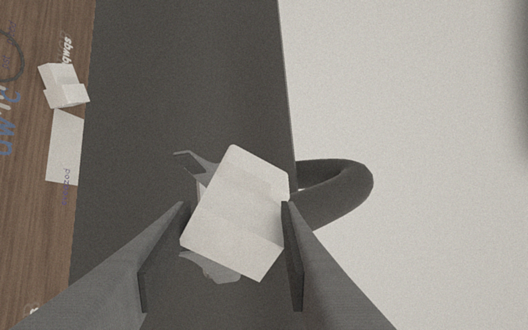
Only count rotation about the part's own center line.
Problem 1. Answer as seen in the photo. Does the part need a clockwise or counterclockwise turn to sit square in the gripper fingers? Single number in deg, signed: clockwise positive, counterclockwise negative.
-28.7
